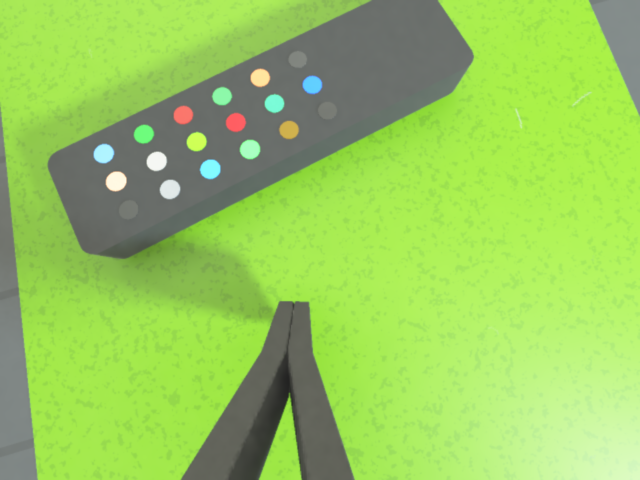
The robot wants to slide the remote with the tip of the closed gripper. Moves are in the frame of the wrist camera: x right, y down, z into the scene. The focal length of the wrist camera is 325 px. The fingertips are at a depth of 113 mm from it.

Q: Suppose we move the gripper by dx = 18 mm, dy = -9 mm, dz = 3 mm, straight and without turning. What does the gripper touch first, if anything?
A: Nothing

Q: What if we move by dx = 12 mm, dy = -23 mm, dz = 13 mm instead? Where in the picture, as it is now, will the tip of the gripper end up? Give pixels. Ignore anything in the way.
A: (328, 256)
